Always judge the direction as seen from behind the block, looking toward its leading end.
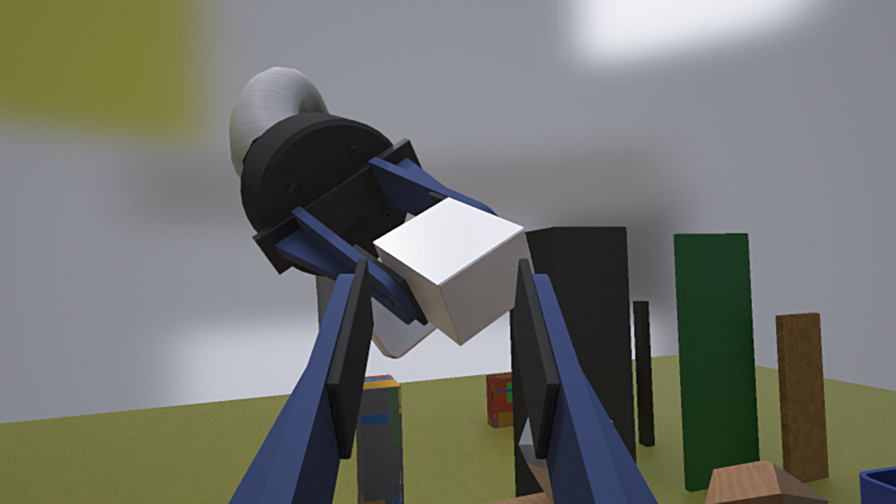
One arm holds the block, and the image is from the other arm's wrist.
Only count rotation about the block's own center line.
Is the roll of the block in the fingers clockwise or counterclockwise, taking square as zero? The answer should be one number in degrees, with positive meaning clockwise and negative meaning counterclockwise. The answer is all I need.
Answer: -5
